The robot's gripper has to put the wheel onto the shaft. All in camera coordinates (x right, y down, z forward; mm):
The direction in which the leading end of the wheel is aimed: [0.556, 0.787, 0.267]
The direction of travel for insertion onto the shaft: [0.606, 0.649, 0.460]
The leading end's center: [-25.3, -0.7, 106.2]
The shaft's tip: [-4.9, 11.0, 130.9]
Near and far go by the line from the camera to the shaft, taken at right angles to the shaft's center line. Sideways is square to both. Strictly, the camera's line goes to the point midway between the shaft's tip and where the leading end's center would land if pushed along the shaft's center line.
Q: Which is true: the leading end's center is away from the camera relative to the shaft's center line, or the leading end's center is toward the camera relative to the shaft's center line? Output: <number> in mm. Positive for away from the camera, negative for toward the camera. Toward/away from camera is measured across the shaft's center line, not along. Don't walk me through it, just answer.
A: -10.5
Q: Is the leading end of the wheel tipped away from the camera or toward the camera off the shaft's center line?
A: Toward
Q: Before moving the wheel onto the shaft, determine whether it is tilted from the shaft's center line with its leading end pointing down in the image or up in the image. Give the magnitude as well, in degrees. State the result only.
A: Down, 9°
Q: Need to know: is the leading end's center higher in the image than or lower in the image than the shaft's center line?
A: Lower
